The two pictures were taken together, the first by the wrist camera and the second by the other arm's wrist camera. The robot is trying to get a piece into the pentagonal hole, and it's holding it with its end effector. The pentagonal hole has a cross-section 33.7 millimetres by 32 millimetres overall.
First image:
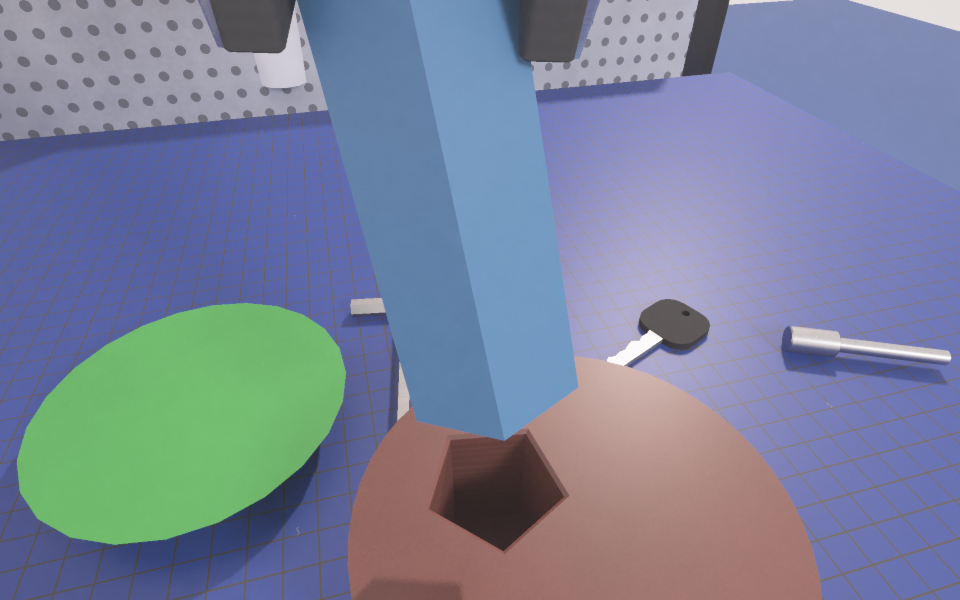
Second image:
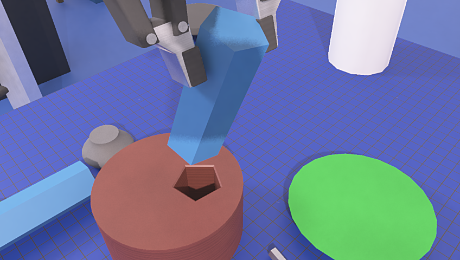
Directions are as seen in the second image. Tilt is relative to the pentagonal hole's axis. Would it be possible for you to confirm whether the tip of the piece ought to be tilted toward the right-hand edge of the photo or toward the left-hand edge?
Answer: It ought to be tilted toward the right-hand edge.

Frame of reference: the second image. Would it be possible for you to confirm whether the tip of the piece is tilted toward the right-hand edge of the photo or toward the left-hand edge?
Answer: It is tilted toward the left-hand edge.

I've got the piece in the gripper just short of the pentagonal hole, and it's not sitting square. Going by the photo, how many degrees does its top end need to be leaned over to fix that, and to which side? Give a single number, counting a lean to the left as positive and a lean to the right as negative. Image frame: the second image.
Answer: 16°

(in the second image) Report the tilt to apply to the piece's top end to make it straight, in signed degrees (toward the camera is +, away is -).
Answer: -12°

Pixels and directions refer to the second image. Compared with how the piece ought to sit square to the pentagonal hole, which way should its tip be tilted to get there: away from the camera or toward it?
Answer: Toward it

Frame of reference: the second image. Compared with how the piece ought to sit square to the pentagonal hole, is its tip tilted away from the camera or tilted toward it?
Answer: Away from the camera

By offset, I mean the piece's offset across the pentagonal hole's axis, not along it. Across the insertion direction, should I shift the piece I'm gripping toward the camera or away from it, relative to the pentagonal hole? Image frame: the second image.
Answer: I should shift it toward the camera.

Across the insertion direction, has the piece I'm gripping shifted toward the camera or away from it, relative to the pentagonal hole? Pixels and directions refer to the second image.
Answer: It has shifted away from the camera.
